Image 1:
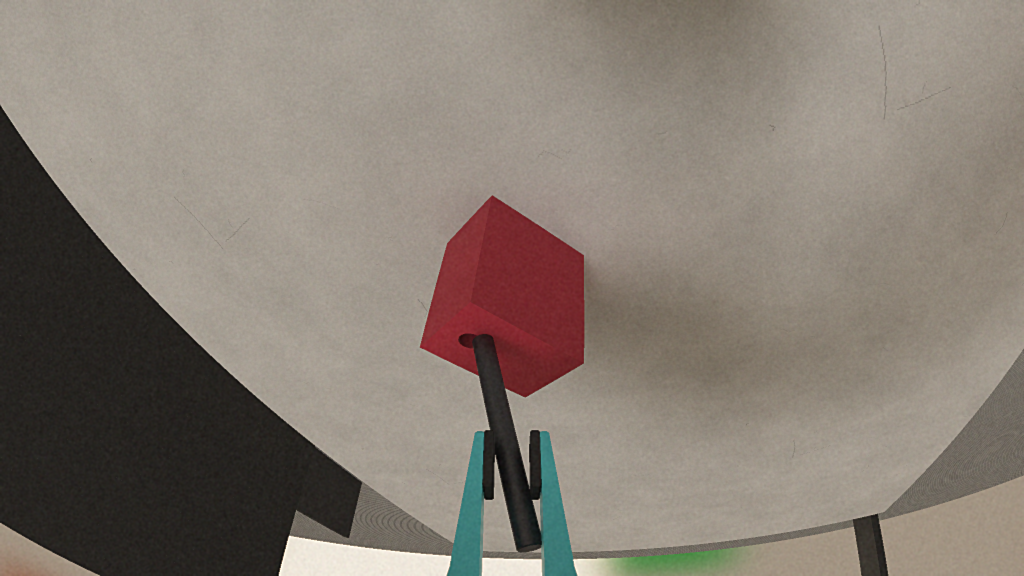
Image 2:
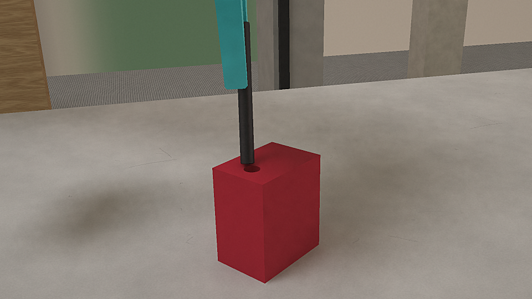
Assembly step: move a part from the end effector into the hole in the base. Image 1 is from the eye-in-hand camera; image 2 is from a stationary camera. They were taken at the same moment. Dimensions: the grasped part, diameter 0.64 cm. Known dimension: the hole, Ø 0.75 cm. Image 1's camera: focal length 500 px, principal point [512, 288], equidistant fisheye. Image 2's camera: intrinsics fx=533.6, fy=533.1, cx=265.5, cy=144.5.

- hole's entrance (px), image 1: [470, 341]
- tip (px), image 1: [482, 340]
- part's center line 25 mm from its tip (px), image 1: [498, 412]
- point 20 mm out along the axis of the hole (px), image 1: [460, 398]
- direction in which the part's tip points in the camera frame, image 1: [-0.20, -0.70, 0.69]
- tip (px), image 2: [247, 163]
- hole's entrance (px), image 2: [252, 169]
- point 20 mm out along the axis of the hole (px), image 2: [250, 126]
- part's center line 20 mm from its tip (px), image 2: [245, 118]
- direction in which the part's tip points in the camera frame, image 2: [0.03, 1.00, 0.06]
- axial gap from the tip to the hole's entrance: 0.0010 m
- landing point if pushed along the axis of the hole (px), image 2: [247, 165]
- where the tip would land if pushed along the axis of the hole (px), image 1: [483, 337]

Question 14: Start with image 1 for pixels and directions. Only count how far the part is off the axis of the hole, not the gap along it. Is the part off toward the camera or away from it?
toward

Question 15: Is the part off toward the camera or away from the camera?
toward the camera

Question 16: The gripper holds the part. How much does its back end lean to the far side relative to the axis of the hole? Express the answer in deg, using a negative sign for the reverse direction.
-5

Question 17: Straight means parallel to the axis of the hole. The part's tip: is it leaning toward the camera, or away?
away

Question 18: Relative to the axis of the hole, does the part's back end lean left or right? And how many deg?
17° right

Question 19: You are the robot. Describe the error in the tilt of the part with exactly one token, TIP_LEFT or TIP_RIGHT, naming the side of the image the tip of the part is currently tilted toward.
TIP_LEFT

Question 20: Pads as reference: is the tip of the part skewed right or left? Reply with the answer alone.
left

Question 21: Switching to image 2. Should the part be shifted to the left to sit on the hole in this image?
No

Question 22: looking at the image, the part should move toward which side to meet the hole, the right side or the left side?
the right side
